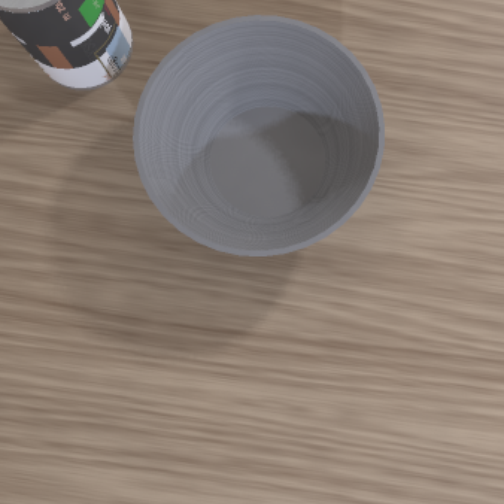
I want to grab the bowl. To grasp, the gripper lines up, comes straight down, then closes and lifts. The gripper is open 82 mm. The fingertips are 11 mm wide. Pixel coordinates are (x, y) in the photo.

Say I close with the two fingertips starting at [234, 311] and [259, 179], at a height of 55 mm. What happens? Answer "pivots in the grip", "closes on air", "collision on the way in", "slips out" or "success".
pivots in the grip
